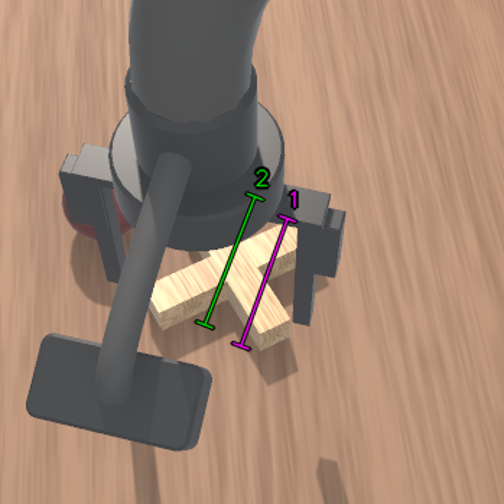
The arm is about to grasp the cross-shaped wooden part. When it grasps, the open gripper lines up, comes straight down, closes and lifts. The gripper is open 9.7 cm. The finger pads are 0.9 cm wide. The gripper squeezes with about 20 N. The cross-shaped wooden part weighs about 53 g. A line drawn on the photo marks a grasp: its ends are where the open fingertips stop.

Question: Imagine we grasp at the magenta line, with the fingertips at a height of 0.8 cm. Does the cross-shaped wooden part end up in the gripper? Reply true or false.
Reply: true
